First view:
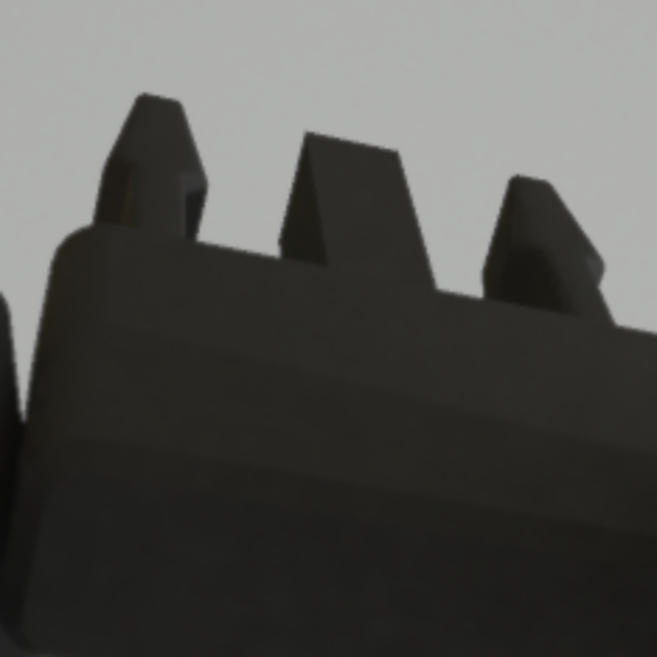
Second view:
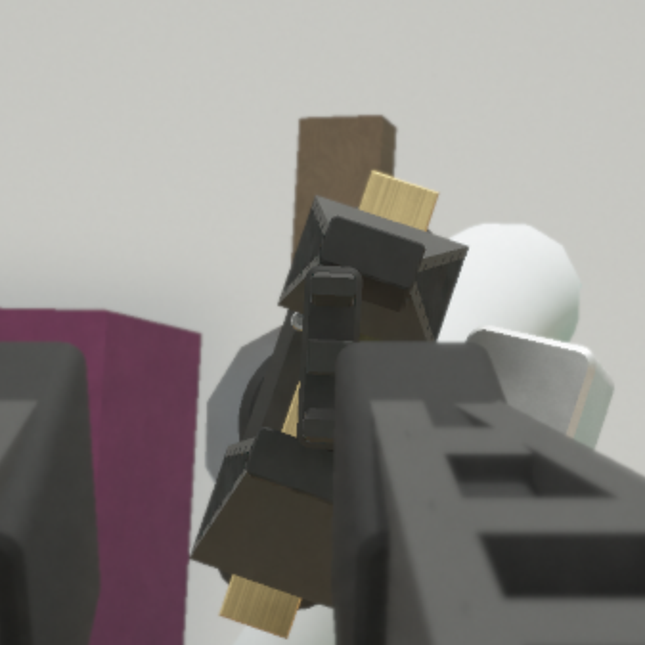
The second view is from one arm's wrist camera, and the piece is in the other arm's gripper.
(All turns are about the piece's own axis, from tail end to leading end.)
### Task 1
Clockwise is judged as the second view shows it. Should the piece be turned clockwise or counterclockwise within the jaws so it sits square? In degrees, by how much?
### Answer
Clockwise, 16 deg

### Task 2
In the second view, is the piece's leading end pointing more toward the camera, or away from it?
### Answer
Toward

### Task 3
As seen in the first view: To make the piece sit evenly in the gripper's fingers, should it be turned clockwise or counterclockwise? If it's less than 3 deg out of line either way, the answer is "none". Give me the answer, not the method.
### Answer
Counterclockwise
